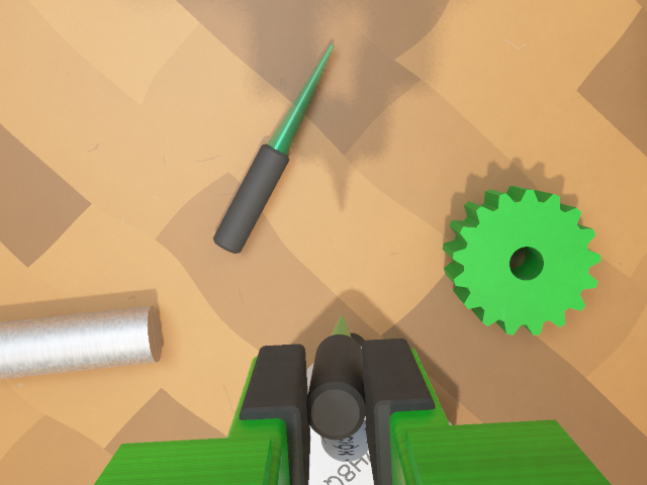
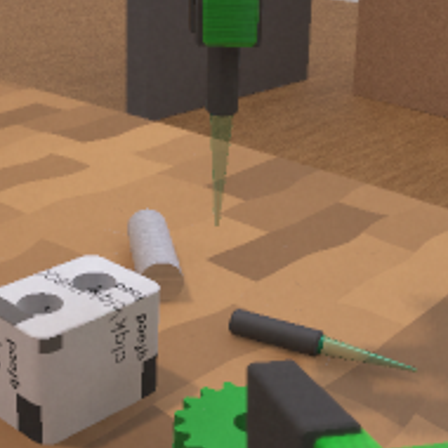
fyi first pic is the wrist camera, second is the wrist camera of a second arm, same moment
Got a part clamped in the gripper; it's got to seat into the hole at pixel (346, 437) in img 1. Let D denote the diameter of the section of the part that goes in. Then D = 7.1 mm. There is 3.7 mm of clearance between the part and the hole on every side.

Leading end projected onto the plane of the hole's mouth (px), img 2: [213, 282]
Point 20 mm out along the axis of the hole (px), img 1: [347, 465]
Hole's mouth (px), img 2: [94, 281]

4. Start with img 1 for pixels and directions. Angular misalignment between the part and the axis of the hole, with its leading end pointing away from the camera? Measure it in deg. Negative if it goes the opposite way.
0

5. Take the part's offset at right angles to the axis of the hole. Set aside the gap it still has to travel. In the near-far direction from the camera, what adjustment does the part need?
Move it farther from the camera.

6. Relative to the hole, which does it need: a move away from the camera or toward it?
away
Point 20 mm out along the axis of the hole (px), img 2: [94, 224]
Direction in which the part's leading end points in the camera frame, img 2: [0.01, 0.92, 0.39]
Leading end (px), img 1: [342, 318]
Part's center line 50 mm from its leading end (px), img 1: [338, 375]
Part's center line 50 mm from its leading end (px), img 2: [223, 69]

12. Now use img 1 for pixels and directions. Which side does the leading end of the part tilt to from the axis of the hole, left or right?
Right

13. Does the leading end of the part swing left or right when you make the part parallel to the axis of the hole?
Left
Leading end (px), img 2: [216, 225]
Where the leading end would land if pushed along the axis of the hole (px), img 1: [341, 303]
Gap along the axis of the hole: 19.9 mm

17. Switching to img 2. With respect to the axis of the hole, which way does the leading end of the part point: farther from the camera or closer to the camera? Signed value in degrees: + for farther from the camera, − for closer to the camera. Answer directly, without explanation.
-2
